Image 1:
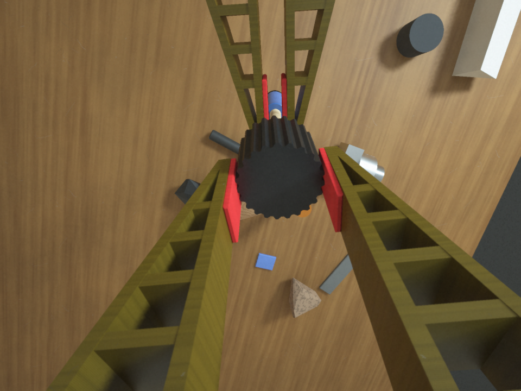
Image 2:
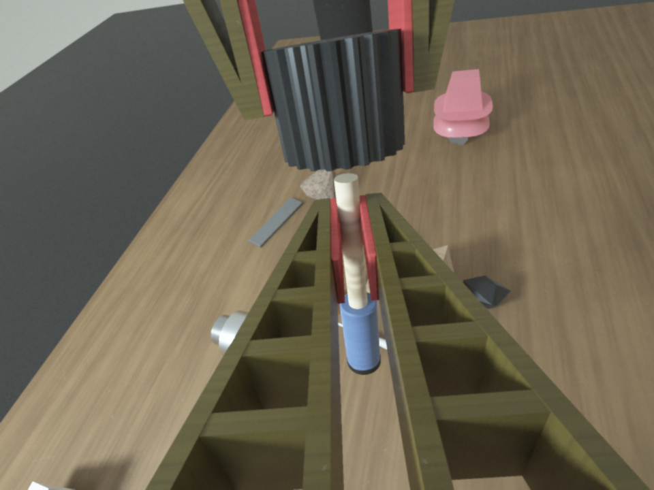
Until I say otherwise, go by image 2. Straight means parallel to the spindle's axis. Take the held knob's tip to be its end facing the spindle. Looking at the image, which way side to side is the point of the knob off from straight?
Right
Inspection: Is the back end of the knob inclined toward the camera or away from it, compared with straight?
The back end is inclined 2.9° away from the camera.
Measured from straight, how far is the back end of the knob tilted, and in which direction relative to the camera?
2.9°, away from the camera
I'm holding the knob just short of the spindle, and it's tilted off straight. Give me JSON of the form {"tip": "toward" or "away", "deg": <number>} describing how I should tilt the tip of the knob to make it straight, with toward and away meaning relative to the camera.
{"tip": "away", "deg": 2.9}
